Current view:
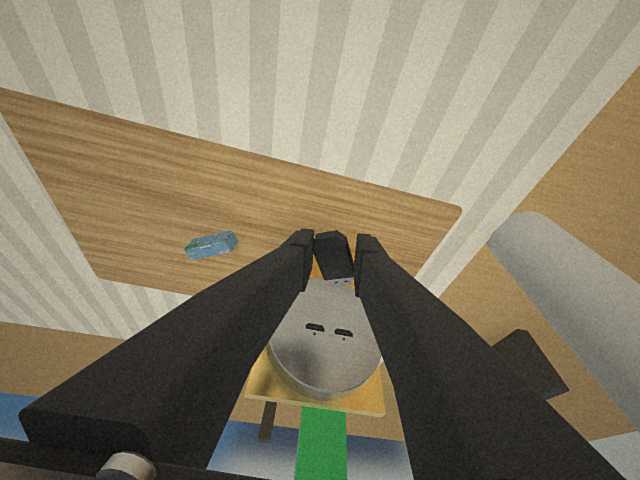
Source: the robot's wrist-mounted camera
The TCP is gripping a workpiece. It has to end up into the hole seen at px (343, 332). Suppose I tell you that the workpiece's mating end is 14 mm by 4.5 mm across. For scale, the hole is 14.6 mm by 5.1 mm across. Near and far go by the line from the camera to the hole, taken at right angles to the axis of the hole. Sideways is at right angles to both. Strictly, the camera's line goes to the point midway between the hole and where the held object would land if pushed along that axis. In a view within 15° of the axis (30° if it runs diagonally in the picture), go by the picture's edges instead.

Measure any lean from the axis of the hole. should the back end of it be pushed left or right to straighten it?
right

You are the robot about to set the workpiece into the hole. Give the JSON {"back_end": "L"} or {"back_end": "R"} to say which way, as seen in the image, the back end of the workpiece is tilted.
{"back_end": "L"}

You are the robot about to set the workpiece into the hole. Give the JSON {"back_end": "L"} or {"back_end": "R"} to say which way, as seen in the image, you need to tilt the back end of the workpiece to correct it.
{"back_end": "R"}

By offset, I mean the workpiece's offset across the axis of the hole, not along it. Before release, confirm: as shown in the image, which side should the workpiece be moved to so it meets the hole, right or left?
Right

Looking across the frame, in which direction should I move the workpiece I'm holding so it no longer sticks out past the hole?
To the right.

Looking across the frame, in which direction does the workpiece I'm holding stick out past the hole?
To the left.
